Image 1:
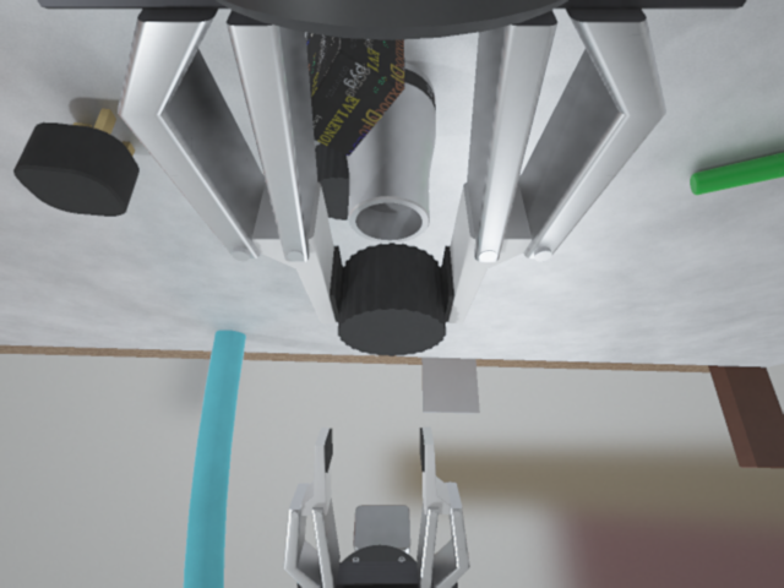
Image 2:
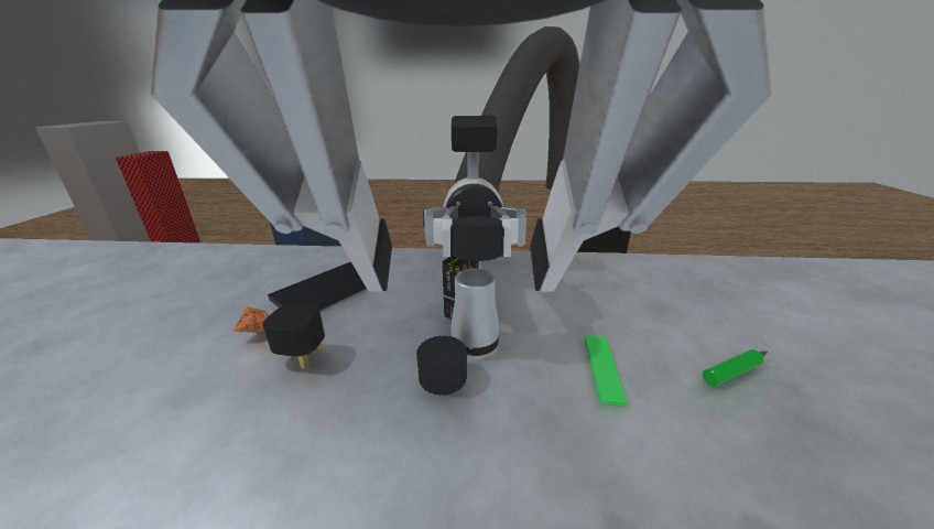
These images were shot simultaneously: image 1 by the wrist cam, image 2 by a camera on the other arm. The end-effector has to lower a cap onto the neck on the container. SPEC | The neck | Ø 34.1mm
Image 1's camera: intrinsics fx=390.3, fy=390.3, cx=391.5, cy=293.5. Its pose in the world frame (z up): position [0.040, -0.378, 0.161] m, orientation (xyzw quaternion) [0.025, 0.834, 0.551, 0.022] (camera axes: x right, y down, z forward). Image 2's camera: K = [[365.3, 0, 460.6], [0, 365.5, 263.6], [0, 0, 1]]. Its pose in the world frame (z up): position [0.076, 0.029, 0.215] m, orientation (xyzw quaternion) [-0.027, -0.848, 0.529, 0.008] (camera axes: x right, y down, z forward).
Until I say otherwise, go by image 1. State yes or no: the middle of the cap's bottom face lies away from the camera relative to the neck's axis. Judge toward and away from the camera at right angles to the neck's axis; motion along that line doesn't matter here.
Yes
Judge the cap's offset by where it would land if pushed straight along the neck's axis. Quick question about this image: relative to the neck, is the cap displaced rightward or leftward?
It's displaced rightward.
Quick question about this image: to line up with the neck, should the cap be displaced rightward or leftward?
It should be displaced leftward.
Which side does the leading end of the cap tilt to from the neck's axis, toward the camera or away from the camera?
Away
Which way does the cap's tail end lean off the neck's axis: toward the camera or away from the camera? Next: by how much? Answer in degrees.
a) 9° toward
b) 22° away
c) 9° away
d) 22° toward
a
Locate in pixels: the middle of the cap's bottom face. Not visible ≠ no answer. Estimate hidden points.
(391, 273)
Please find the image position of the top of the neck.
(389, 223)
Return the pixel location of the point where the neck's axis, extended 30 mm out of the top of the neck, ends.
(388, 288)
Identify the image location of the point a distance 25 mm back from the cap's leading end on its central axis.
(391, 330)
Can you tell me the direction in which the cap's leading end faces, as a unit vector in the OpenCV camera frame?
[0.00, -0.85, 0.52]
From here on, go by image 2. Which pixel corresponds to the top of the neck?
(475, 277)
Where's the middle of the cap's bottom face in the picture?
(476, 253)
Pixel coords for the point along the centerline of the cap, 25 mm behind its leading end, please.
(477, 223)
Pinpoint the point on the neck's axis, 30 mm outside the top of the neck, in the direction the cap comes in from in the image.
(475, 244)
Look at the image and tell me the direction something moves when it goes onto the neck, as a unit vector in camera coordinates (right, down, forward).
[0.01, 0.90, 0.44]
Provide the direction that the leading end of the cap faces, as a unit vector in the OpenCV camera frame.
[0.00, 0.95, 0.30]
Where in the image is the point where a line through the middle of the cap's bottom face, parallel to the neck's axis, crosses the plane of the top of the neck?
(476, 278)
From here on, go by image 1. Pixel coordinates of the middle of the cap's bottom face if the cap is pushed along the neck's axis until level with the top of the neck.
(392, 226)
